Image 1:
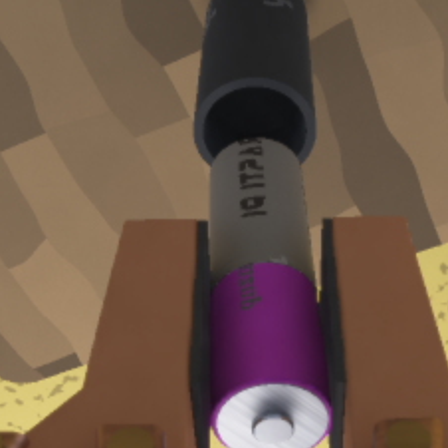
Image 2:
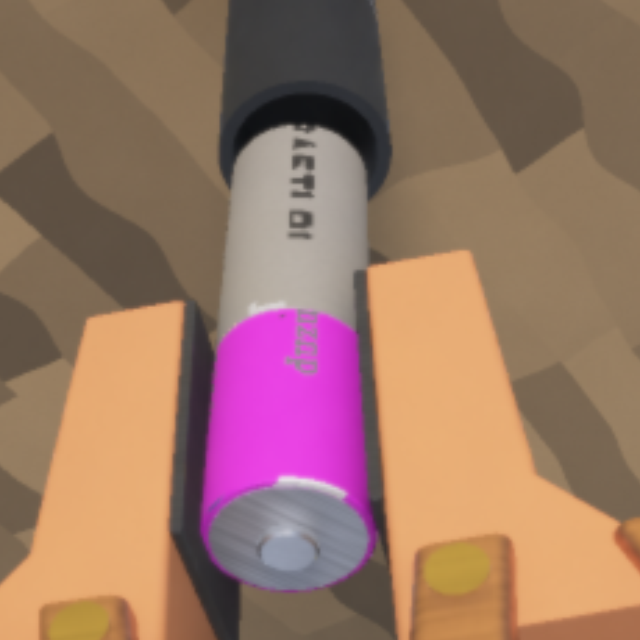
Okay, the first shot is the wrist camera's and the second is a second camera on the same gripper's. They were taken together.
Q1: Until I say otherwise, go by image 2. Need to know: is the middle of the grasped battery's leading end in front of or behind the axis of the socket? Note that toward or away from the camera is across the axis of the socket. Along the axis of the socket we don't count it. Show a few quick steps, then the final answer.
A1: Image 2: leading end at x=299, y=178, socket at x=305, y=155
Image 1: leading end at x=255, y=176, socket at x=254, y=132
Let g be the gap along the axis, d the offset away from image 2's camera, and s the offset to the right in image 2
s ≈ -0.7 mm
In image 2 it looks 2.5 mm out along the axis: 0.56 g + 0.83 d = 2.5
In image 1 it looks 6.8 mm out along the axis: 0.53 g - 0.84 d - 0.14 s = 6.8
Solving: g = 8.4 mm, d = -2.7 mm
So: in front
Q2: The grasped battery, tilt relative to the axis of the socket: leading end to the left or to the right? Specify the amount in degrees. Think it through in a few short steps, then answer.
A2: Leading end at x=299, y=178
50 mm back along its center line: x=288, y=541
If it were straight, that would be at x=310, y=538
The difference has a component of 21.7 px to the left
At about 12.42 px/mm, that's 21.7 / 12.42 = 1.7 mm
Its rear end leans asin(1.7 / 50) = 2° that way, so its leading end points to the right
So: right, 2°
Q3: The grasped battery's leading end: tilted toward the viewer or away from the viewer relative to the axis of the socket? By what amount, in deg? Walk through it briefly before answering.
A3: If it were straight, the grasped battery would be seen about 35° from end-on
It's seen about 35° from end-on
Its rear end leans 35 - 35 = 0°
So: 0°
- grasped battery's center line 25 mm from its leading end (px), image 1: x=262, y=282
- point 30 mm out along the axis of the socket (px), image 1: x=254, y=250
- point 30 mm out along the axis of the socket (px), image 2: x=310, y=330
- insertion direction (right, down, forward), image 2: [-0.11, -0.68, 0.73]
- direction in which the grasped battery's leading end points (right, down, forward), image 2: [-0.07, -0.68, 0.73]
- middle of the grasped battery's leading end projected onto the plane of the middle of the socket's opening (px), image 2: x=298, y=135
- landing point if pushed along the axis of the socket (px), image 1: x=255, y=146
